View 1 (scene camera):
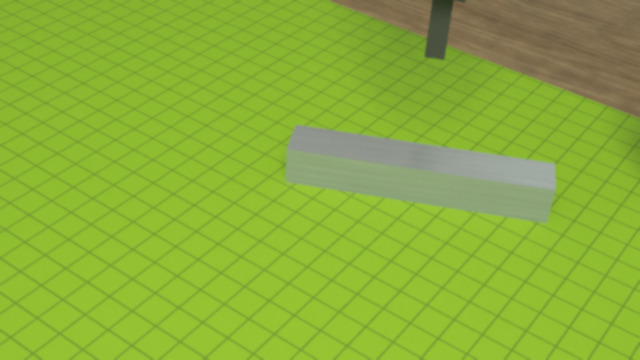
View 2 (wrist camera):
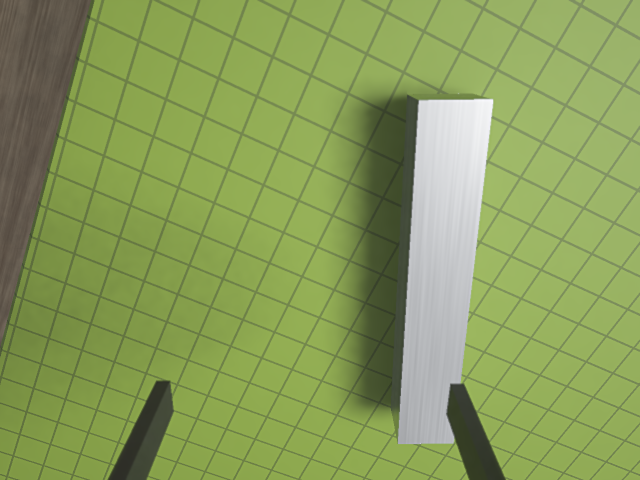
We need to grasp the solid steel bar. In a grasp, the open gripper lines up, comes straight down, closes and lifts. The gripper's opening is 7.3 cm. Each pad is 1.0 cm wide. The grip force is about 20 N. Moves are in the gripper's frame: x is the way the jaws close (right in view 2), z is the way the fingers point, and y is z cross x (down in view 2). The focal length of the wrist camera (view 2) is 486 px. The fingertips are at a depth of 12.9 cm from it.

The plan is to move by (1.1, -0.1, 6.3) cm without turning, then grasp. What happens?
A finger hits the solid steel bar on the way in.
